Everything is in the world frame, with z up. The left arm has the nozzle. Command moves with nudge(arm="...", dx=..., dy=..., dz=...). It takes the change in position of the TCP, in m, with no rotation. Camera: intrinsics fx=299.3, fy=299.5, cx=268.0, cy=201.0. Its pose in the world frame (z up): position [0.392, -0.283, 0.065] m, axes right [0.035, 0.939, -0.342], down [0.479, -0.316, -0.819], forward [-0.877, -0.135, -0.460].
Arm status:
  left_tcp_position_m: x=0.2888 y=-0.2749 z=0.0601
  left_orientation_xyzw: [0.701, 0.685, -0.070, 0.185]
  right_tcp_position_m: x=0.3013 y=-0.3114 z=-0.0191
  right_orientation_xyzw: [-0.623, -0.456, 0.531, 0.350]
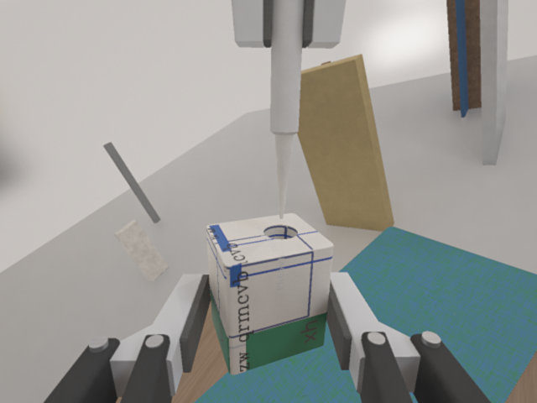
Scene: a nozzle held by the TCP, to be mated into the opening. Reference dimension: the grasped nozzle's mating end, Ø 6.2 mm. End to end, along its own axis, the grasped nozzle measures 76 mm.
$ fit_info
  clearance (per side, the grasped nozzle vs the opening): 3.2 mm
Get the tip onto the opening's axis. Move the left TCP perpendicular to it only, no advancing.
nudge(arm="left", dx=0.0004, dy=-0.0001, dz=0.0001)
